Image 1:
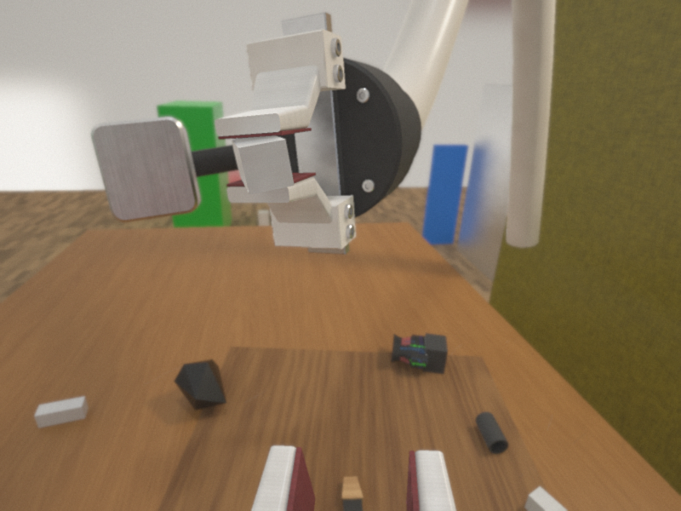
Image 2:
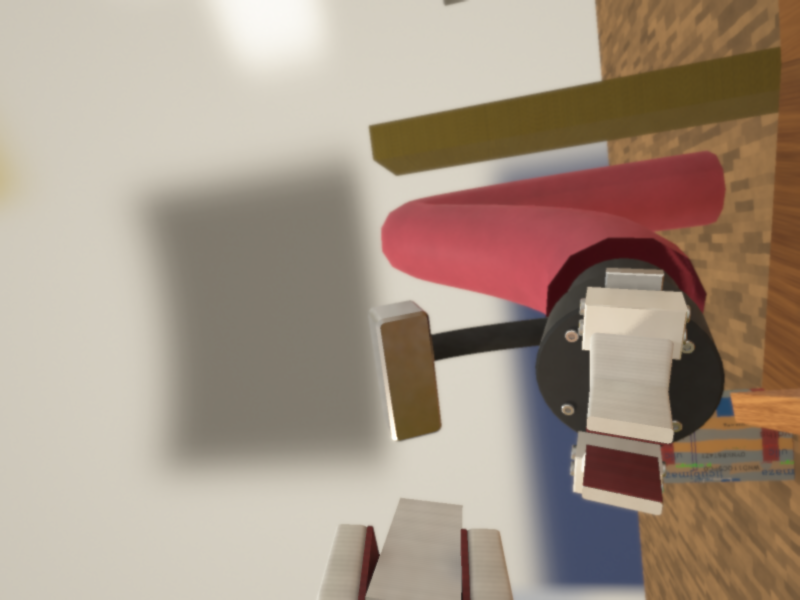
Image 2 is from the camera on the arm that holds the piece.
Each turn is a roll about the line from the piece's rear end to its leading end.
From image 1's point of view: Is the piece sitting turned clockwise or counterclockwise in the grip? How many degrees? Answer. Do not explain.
4° counterclockwise
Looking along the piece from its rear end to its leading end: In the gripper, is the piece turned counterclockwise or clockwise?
clockwise
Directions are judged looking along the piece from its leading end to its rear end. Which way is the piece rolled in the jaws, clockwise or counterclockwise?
counterclockwise
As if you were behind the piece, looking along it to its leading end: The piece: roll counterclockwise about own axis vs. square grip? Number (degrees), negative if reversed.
-4
